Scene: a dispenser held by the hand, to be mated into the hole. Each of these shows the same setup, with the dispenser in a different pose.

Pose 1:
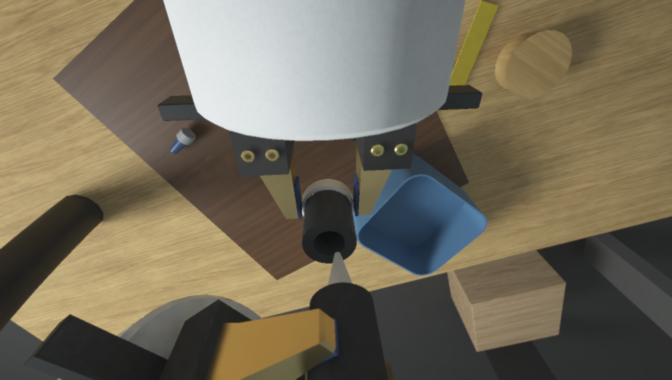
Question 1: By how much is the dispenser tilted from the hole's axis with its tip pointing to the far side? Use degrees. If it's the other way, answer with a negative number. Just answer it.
0

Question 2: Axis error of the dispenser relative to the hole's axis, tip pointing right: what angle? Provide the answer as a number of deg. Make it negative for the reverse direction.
0
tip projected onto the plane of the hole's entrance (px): [337, 249]
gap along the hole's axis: 2.4 mm

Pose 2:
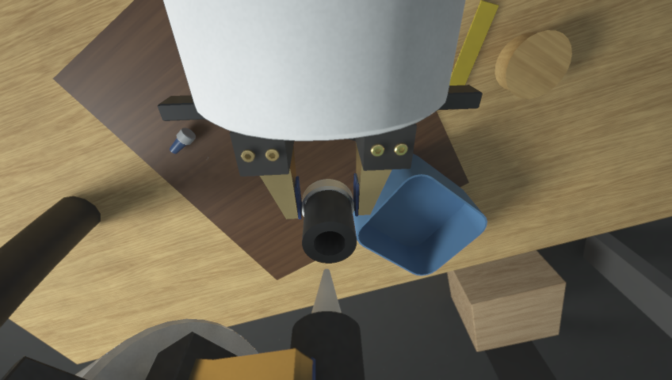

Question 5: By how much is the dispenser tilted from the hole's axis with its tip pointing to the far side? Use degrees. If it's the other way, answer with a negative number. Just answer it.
-4

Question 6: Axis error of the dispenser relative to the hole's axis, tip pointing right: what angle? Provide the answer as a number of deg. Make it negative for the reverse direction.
2
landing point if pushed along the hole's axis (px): [326, 251]
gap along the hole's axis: 10.3 mm

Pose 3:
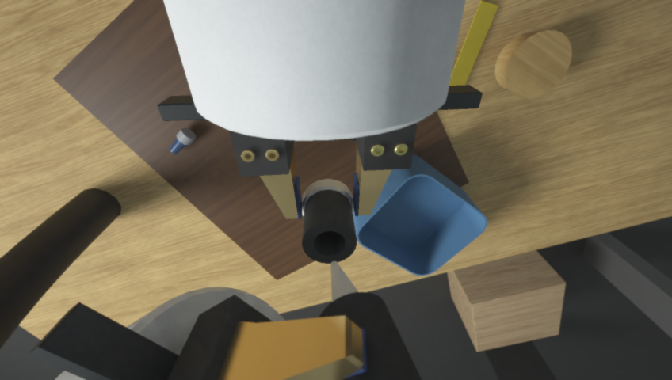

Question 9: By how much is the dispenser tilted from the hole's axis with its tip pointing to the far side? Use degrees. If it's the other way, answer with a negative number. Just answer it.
2

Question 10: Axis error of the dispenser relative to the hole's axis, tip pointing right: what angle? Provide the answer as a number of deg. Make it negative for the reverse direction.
-11
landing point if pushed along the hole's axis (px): [332, 241]
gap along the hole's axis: 11.9 mm

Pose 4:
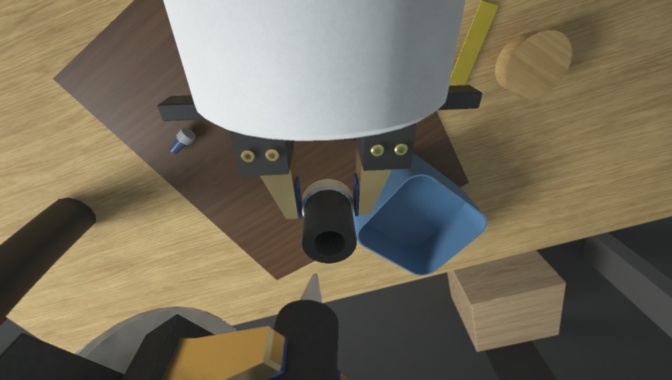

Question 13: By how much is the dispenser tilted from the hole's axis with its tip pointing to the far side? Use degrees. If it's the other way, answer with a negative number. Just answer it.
7

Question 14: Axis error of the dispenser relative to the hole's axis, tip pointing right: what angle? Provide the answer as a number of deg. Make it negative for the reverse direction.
5
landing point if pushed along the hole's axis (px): [315, 268]
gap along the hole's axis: 4.0 mm

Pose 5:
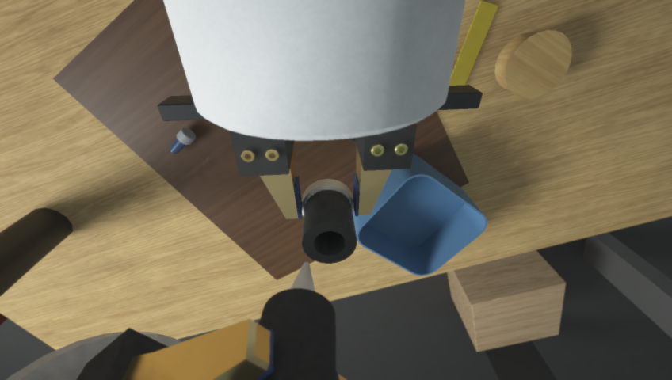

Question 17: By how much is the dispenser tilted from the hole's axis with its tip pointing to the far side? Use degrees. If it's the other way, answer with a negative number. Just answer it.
7

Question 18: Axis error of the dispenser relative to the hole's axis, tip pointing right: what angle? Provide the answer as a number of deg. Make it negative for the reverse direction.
3
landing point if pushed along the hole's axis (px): [307, 243]
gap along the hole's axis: 11.5 mm

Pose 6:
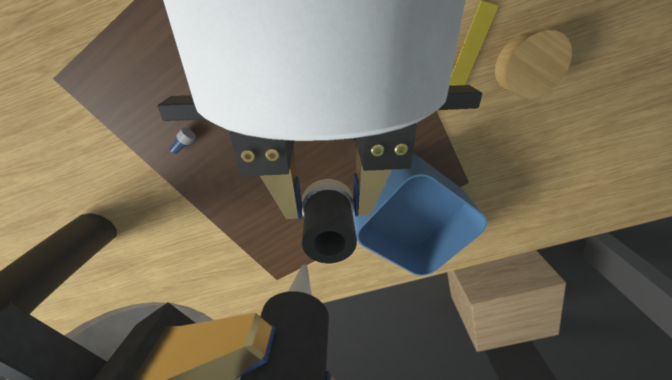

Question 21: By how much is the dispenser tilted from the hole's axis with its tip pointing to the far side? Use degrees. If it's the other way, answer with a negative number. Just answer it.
6

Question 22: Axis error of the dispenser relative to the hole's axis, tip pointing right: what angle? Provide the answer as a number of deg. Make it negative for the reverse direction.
4
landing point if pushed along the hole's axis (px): [305, 254]
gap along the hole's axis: 6.8 mm
